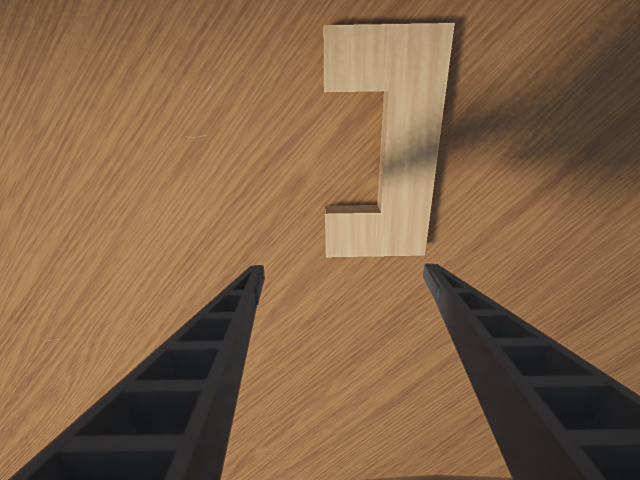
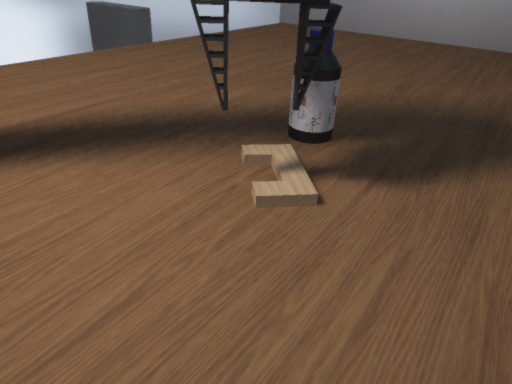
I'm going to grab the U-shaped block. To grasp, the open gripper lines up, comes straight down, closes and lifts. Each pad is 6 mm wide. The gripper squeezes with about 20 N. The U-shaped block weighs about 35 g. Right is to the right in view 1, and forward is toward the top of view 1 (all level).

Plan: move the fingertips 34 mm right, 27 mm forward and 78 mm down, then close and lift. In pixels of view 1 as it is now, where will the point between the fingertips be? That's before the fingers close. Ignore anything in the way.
(399, 150)

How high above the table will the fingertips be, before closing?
4 mm

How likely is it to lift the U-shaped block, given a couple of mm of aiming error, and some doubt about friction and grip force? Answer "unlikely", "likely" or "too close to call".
likely

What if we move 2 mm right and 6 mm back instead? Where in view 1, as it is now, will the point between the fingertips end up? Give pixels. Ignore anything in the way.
(348, 286)

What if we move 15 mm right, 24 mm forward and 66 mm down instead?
(366, 162)

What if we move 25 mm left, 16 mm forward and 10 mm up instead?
(268, 242)

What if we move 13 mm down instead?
(341, 253)

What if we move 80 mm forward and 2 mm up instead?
(353, 2)

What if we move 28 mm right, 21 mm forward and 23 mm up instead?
(453, 248)

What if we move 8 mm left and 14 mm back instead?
(321, 304)

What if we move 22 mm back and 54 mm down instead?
(335, 254)
